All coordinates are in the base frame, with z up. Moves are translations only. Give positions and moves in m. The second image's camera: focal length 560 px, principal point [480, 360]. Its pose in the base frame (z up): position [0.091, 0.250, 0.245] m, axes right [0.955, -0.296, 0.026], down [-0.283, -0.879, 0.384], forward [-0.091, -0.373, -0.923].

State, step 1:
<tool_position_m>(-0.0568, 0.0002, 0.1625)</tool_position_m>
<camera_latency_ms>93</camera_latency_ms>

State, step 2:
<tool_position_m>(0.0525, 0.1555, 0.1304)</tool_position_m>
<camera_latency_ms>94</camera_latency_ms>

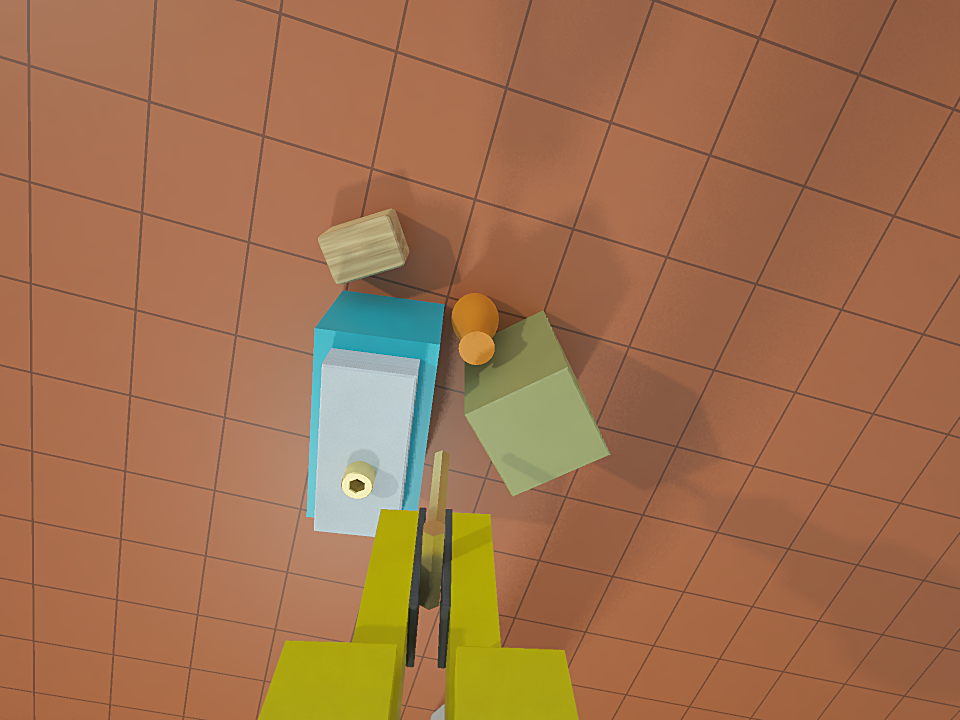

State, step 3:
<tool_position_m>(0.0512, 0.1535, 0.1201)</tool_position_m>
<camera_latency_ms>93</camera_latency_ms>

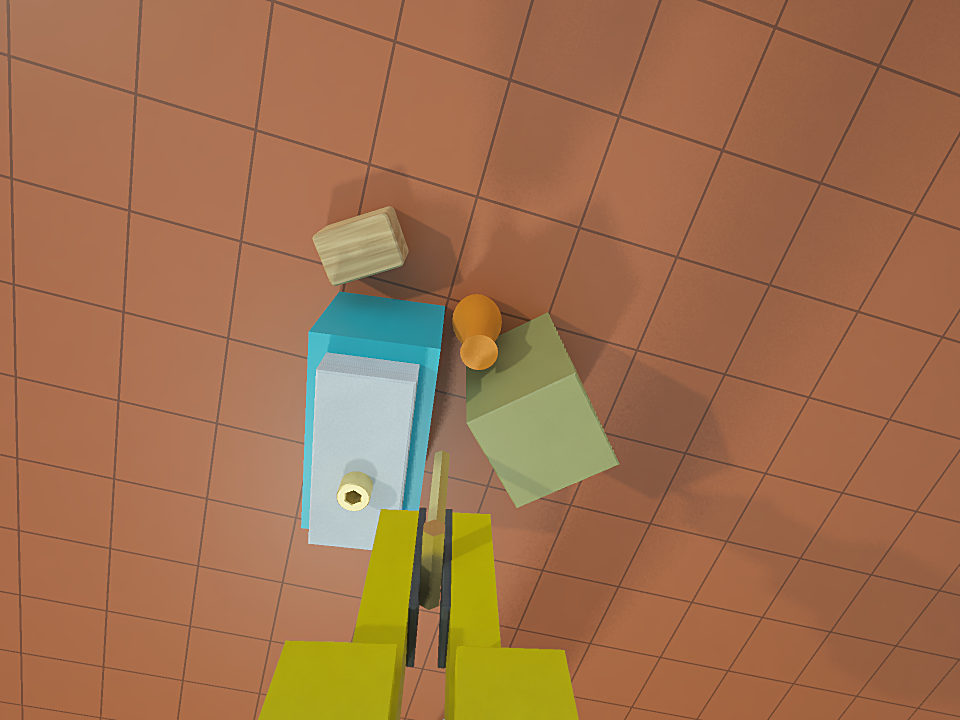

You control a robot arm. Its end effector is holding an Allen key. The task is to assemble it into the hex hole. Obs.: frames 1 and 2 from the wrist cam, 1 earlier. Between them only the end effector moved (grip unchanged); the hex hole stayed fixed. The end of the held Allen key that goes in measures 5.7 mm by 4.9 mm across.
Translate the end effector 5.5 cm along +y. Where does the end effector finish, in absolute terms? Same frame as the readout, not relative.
(0.0512, 0.2085, 0.1201)
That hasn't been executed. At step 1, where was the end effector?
(-0.0568, 0.0002, 0.1625)
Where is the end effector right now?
(0.0512, 0.1535, 0.1201)
